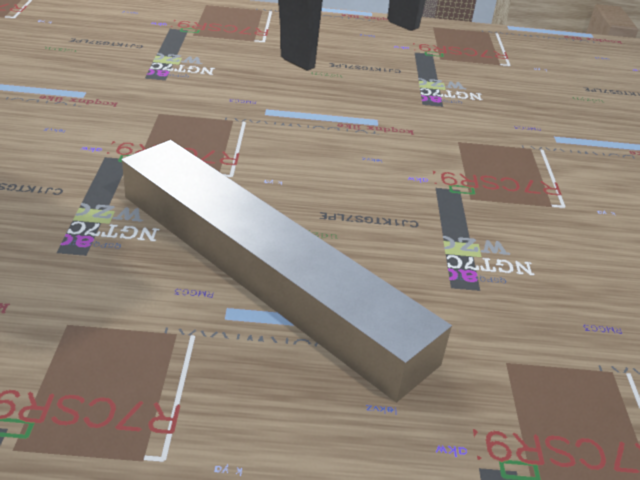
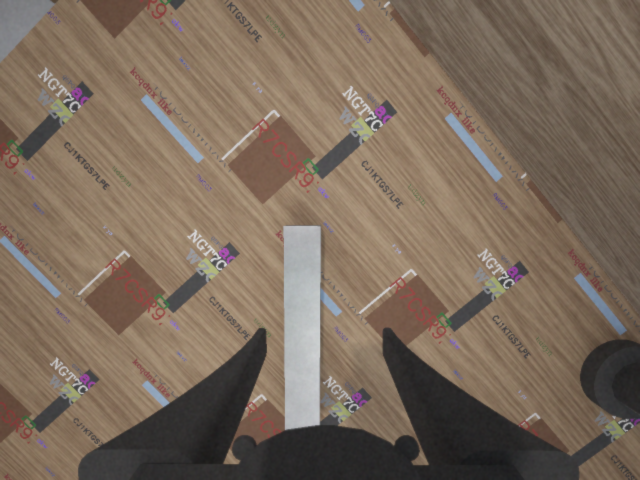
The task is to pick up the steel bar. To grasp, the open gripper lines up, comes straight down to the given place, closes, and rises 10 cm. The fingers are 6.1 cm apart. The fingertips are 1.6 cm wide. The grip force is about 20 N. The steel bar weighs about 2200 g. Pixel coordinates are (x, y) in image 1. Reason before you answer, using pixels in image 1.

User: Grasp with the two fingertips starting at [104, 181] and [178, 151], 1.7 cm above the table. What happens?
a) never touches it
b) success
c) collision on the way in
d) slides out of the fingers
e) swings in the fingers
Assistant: Way in: clear.
The fingers overlap it by 1.4 cm from their tips.
Width at the pads: 3.8 cm
Once gripped, the pads press on it head-on.
Weight: about 2200 g
Center of mass: [267, 253], 11.9 cm horizontally from the middle of where it's gripped
That's more twist than the pads can resist.
Answer: e
